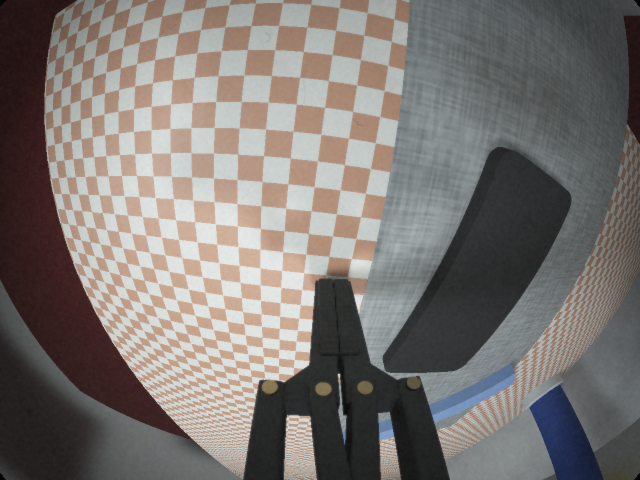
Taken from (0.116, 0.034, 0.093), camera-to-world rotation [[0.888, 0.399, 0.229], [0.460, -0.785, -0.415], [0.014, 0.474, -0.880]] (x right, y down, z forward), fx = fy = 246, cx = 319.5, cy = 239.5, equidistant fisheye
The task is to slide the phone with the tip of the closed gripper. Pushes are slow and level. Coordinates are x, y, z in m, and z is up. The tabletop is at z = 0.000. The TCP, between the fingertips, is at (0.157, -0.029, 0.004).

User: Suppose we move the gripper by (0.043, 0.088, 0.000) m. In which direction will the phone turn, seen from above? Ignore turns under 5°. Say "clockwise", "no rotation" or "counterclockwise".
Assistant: clockwise

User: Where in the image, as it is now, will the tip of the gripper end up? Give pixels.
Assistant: (506, 177)

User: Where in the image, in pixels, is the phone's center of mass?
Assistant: (481, 291)
